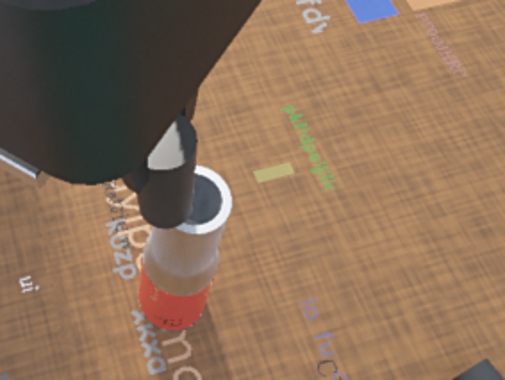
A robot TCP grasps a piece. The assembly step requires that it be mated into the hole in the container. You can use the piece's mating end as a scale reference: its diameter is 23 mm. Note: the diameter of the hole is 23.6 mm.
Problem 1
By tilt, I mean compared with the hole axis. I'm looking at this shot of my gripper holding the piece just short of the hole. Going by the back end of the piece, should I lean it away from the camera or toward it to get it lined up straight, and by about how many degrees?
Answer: Toward the camera, 3°
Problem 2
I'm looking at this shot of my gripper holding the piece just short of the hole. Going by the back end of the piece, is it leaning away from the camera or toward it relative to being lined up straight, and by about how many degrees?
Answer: Away from the camera, 3°
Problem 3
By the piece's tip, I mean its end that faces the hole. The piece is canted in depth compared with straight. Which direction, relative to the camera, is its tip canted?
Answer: Toward the camera
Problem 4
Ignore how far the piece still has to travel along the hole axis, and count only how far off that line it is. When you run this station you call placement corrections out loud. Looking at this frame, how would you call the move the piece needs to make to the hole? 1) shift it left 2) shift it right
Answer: 2
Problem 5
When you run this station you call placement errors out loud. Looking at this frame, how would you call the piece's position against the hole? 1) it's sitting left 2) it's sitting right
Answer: 1
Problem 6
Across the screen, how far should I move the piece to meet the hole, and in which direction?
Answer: 10.5 mm to the right
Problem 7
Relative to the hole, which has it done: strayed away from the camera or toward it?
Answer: toward
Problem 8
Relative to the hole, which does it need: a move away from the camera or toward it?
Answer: away
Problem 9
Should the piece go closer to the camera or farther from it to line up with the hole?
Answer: Farther
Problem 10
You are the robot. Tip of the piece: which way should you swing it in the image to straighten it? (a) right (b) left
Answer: b
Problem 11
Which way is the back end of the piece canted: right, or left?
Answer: It's canted left.
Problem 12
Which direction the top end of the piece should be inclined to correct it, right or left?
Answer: It should be inclined to the right.
